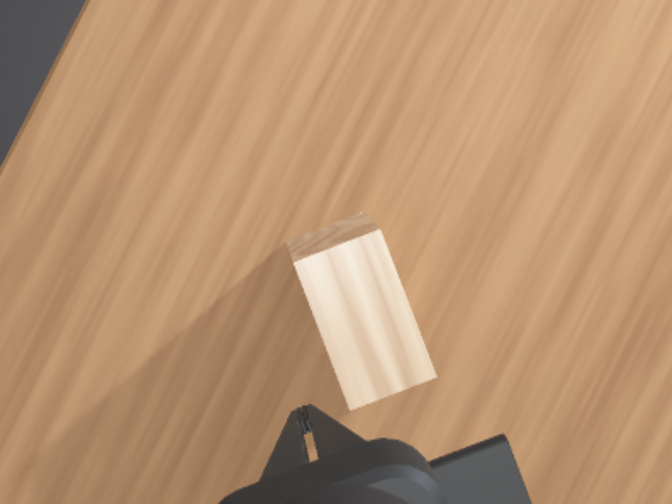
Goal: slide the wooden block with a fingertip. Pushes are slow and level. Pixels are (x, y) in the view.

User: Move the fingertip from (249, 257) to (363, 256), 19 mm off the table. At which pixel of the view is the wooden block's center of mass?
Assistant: (357, 305)

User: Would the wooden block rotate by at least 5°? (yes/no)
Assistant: yes
